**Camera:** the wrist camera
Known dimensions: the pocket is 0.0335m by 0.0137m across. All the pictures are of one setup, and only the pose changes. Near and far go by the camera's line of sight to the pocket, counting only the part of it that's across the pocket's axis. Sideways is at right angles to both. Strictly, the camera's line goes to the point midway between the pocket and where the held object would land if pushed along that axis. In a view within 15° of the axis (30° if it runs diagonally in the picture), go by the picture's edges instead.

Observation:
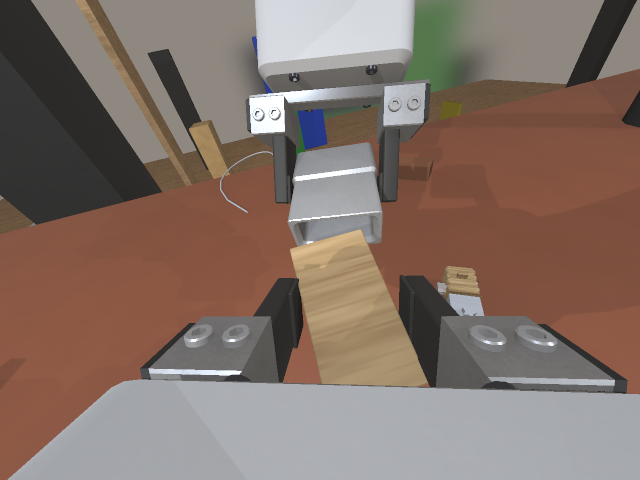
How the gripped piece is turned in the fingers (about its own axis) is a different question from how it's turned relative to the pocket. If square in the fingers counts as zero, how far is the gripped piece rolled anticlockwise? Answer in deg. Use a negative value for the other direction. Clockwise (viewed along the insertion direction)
-2

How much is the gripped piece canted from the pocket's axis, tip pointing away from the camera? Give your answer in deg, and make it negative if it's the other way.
-10

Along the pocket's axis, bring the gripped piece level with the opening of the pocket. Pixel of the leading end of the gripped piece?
x=326, y=232

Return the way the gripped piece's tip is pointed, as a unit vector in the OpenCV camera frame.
[-0.27, -0.83, 0.50]

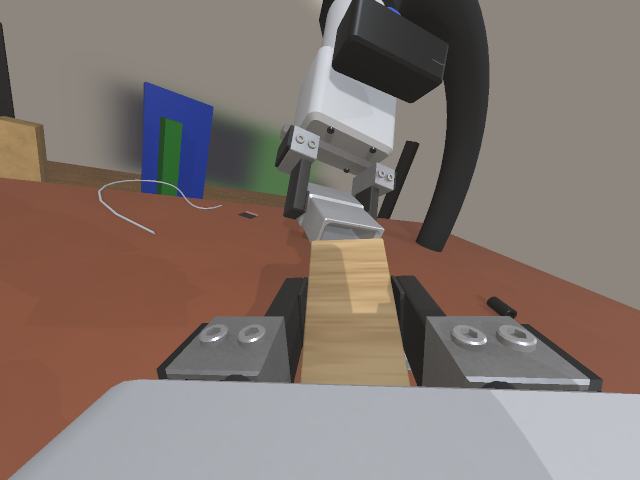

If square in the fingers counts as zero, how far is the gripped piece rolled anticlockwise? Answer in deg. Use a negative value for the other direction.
0

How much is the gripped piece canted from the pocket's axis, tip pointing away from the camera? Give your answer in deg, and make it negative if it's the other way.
-3

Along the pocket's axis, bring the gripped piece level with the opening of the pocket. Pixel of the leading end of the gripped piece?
x=329, y=222

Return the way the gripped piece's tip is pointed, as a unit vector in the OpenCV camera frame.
[0.04, -0.76, 0.64]

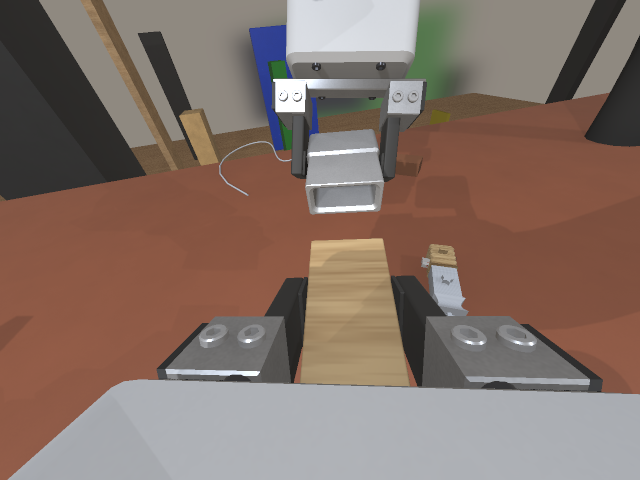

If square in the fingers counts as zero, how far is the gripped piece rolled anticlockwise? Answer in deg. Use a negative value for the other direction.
0

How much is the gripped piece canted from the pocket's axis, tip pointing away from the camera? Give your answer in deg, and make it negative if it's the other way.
0

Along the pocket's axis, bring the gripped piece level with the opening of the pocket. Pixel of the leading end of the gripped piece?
x=344, y=199

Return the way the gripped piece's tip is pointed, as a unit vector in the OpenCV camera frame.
[0.04, -0.76, 0.64]

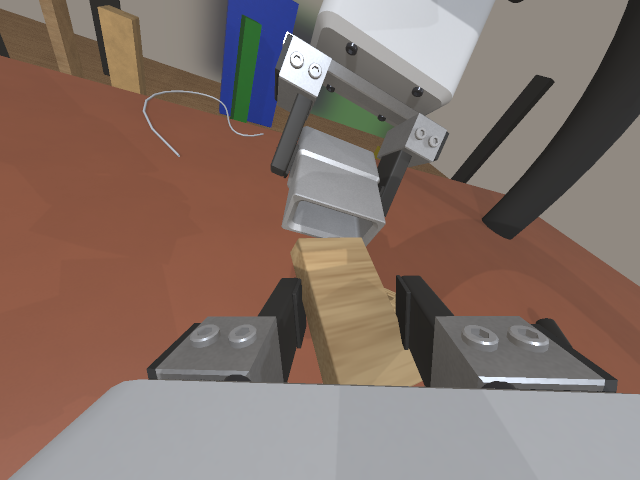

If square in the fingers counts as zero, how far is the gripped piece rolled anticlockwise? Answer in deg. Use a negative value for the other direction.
-30

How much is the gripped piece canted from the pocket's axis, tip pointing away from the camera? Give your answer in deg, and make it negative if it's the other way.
-11

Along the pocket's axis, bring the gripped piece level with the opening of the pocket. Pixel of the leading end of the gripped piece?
x=327, y=234

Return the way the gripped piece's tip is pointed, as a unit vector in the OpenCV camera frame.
[-0.28, -0.83, 0.48]

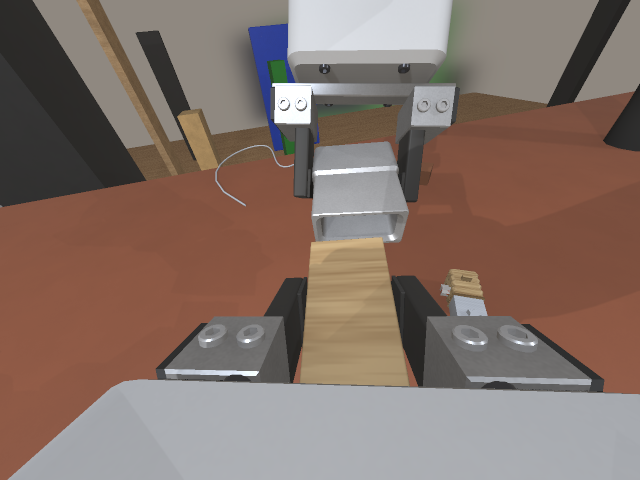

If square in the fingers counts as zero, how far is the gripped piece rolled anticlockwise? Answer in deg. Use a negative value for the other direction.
3

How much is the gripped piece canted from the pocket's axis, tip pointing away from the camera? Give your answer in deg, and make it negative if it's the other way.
0

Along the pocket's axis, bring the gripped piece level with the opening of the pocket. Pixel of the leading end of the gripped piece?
x=346, y=236

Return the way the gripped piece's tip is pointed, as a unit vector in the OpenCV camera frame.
[0.04, -0.76, 0.64]

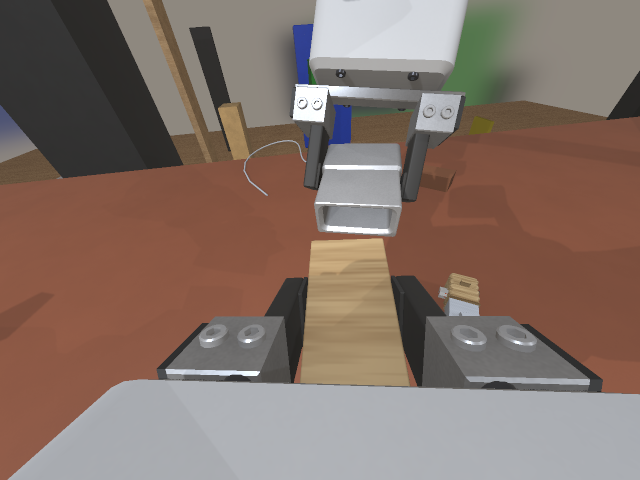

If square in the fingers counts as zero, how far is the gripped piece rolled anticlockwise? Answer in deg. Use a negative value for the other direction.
0

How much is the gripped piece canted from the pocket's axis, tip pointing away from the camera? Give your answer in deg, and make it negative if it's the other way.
0

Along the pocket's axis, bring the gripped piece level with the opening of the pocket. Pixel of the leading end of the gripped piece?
x=350, y=220

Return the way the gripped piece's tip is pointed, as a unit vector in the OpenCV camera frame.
[0.04, -0.76, 0.64]

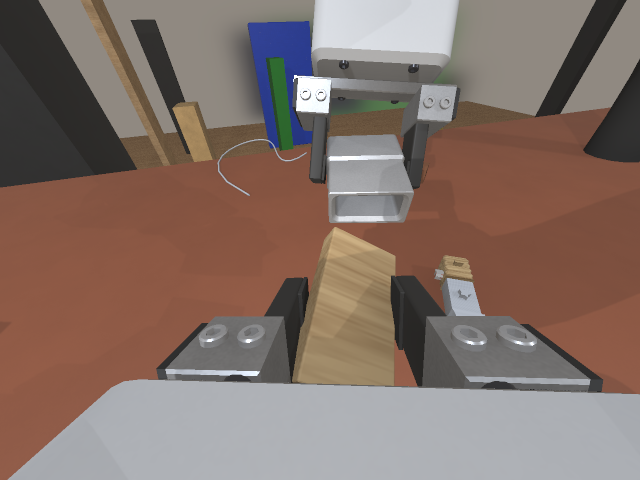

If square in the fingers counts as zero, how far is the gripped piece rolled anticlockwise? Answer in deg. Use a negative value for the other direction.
-30

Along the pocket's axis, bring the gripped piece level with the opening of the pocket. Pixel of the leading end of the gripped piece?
x=356, y=211

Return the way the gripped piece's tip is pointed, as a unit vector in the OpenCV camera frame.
[0.22, -0.75, 0.62]
